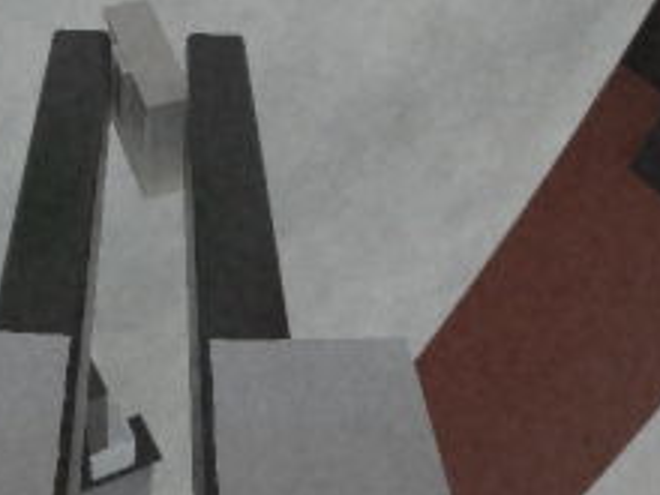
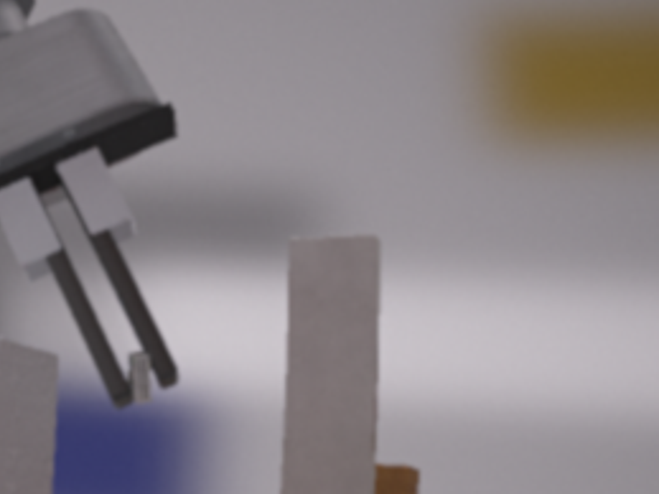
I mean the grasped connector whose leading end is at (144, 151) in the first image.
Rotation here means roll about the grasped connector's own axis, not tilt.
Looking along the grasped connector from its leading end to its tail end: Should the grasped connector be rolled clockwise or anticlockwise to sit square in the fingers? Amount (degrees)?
Anticlockwise, 19.8°
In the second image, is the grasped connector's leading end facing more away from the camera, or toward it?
Toward
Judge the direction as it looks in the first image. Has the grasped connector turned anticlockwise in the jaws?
Yes
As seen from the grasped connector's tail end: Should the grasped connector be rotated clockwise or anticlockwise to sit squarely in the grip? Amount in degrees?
Clockwise, 19.8°
